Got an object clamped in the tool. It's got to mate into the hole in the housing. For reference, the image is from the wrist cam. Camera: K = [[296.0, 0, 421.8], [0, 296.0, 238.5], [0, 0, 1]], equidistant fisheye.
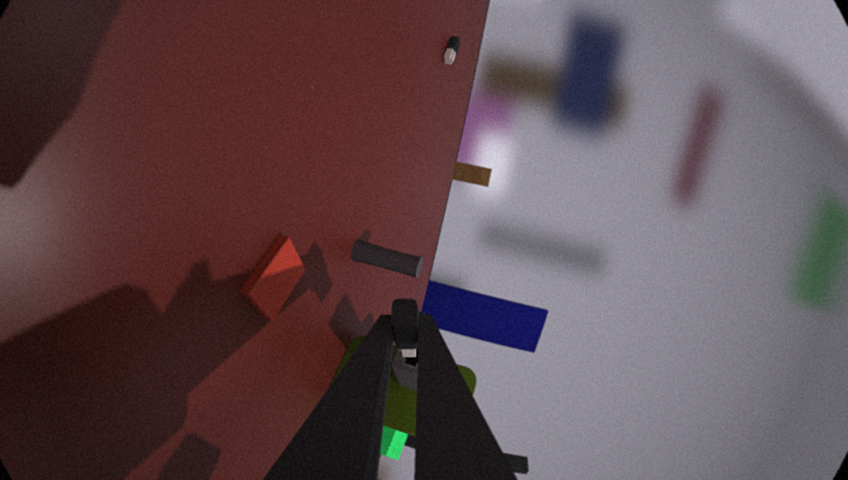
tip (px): [409, 346]
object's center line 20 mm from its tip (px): [407, 331]
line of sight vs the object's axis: 22 deg
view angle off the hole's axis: 17 deg
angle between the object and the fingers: 62 deg
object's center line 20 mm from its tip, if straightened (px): [407, 332]
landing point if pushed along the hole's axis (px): [411, 357]
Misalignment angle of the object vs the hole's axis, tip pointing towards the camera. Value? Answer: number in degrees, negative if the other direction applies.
2
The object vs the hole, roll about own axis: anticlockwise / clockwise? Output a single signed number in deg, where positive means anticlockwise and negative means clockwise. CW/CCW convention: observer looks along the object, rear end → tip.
19
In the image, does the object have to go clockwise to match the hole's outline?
Yes.
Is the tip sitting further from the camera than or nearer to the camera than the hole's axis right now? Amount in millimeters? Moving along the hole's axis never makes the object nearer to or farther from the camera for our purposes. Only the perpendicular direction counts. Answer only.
0.8 mm nearer
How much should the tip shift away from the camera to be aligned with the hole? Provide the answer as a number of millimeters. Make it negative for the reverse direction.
0.8
